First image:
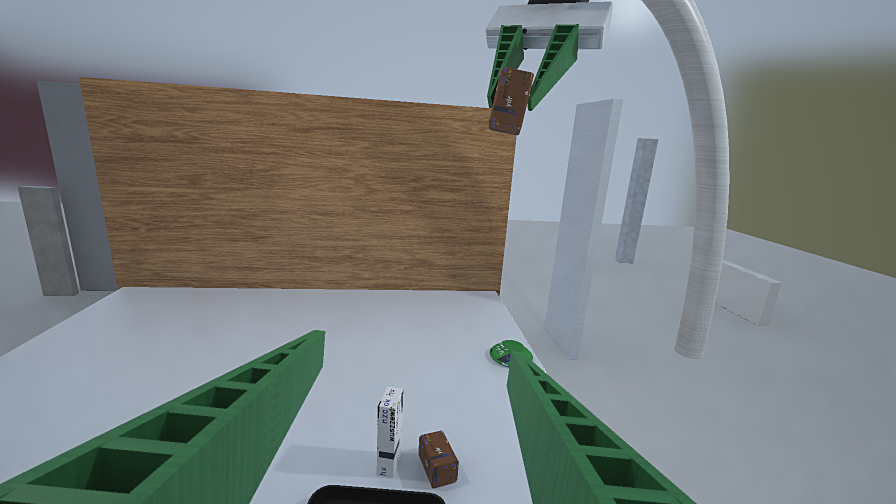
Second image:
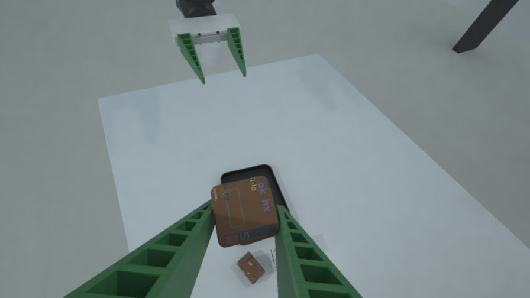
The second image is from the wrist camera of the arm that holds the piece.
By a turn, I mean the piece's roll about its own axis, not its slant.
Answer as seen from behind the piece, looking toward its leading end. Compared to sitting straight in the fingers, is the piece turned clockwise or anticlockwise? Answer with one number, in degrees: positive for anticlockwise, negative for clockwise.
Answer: +19

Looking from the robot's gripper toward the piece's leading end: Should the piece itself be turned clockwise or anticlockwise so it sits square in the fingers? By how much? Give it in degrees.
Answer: clockwise, 19°

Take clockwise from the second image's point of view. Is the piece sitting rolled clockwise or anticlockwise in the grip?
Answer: anticlockwise

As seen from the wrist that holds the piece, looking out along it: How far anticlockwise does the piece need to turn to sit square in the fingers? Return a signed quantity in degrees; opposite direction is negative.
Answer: -19
